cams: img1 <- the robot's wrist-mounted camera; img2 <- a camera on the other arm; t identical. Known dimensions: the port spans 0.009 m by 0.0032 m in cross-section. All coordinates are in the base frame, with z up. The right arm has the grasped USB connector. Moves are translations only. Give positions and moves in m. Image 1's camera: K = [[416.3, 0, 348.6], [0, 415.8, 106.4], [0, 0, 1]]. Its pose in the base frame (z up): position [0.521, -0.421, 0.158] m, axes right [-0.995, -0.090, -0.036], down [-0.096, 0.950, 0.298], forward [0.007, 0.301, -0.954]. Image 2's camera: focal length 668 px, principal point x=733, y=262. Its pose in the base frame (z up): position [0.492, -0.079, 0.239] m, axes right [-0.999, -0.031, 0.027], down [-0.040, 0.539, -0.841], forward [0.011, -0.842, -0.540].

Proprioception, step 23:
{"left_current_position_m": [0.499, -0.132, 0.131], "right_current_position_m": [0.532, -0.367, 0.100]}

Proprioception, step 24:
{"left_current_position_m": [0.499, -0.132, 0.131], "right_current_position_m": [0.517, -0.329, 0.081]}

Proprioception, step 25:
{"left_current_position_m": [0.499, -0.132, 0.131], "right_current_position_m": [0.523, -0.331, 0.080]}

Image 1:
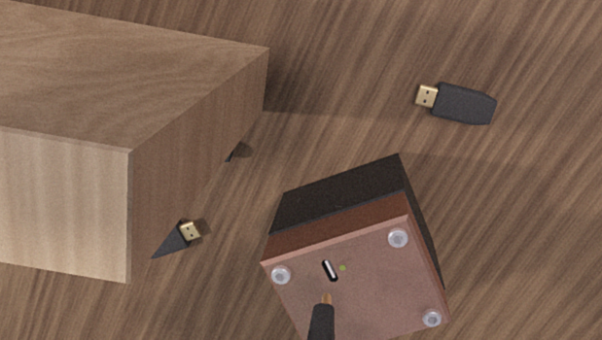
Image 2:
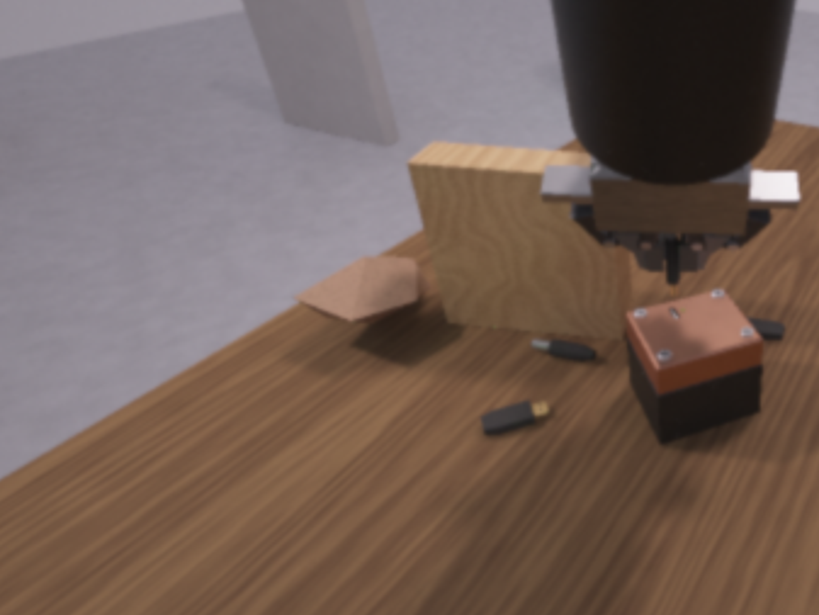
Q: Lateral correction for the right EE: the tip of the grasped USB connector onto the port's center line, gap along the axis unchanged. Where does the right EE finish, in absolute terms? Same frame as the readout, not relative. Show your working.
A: Now at [0.523, -0.331, 0.080]
Move by [0.000, -0.001, 0.000]
x: 0.523 + 0.000 = 0.523
y: -0.331 - 0.001 = -0.332
z: 0.080 + 0.000 = 0.080
Answer: [0.523, -0.332, 0.080]

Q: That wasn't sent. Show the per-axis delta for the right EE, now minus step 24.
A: [0.006, -0.002, -0.001]

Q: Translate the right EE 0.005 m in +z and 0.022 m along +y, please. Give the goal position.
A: [0.523, -0.309, 0.085]
